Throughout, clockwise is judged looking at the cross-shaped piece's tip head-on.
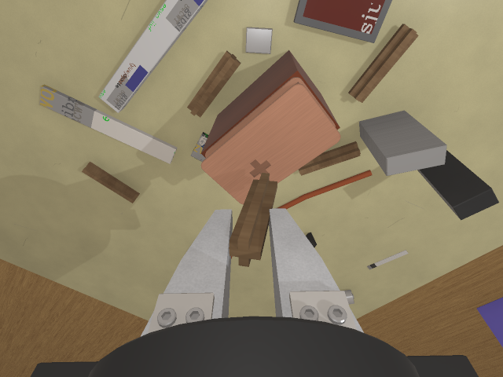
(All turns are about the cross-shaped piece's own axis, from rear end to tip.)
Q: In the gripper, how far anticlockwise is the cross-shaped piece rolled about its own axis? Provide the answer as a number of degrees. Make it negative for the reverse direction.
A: 0.5
